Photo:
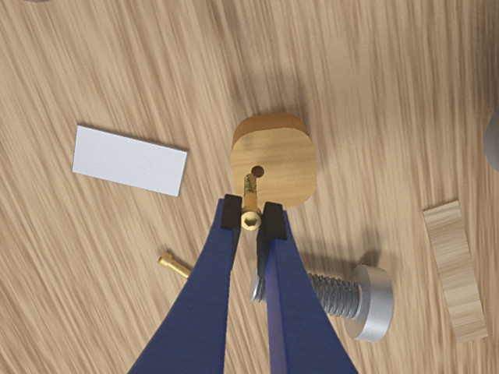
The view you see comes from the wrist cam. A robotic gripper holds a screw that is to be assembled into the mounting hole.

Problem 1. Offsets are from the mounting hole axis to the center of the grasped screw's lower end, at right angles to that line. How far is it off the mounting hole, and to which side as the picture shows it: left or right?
3.2 mm to the left
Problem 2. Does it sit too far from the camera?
No.
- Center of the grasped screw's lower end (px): (250, 178)
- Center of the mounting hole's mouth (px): (257, 171)
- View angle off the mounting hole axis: 21.0°
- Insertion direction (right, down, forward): [0.00, -0.39, 0.92]
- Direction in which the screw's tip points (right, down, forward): [0.00, -0.39, 0.92]
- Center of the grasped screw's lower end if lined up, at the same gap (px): (258, 183)
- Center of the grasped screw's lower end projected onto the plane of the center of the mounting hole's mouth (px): (250, 167)
